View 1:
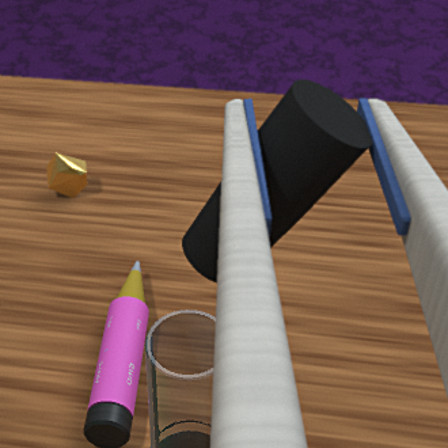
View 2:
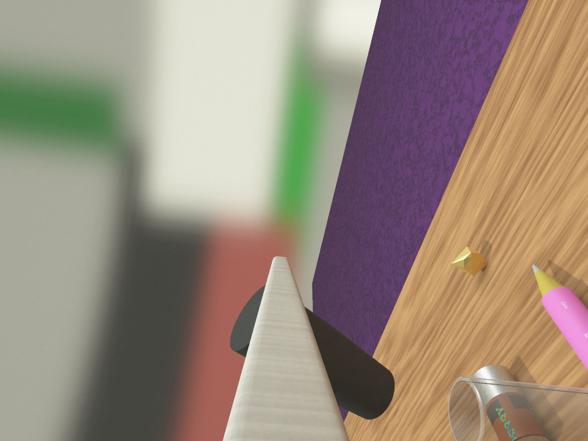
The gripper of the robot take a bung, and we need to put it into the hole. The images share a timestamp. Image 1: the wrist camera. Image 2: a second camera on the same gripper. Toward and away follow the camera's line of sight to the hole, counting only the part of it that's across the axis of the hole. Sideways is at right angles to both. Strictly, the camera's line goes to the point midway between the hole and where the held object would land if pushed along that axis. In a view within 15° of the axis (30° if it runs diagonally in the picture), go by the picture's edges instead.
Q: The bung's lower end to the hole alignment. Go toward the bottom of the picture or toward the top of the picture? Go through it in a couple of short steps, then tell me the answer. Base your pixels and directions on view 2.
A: Tip at (374, 392), hole at (463, 413)
Gap along the axis ≈ 28.6 mm
Pushed straight in, it lands at (469, 401)
Its miss has a component of 12.7 px toward the top of the picture
Scale that way ≈ 3.7 px/mm
Offset = 12.7 / 3.7 = 3.4 mm
=> Down

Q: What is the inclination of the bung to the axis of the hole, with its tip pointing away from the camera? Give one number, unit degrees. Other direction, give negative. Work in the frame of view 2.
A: 25

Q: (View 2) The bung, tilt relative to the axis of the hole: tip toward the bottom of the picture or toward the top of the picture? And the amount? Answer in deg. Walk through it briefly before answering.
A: Tip at (374, 392)
30 mm back along its center line: (295, 342)
If it were straight, that would be at (271, 382)
The difference has a component of 39.5 px toward the top of the picture
At about 3.85 px/mm, that's 39.5 / 3.85 = 10.3 mm
Its back end leans asin(10.3 / 30) = 20° that way, so its tip points toward the bottom of the picture
=> Down, 20°

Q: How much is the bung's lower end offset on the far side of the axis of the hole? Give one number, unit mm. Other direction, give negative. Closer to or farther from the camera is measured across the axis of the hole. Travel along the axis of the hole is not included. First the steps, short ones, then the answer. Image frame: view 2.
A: View 2: tip at (374, 392), hole at (463, 413)
View 1: tip at (211, 256), hole at (188, 342)
Let g be the gap along the axis, d the offset away from view 2's camera, and s the offset downward in view 2
s ≈ -3.4 mm
In view 2 it looks 23.5 mm out along the axis: 0.89 g + 0.46 d + 0.01 s = 23.5
In view 1 it looks 5.3 mm across the axis (right is positive): -0.78 d - 0.63 s = 5.3
Solving: g = 28.5 mm, d = -4.0 mm
=> -4.0

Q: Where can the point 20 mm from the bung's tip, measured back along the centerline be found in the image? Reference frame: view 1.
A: (262, 196)

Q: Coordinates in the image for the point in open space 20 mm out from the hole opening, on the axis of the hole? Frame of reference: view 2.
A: (398, 407)

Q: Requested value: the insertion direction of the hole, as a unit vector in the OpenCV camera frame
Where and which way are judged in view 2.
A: [0.99, 0.12, 0.07]

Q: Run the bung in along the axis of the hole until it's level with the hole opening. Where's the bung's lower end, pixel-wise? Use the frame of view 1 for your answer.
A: (210, 341)
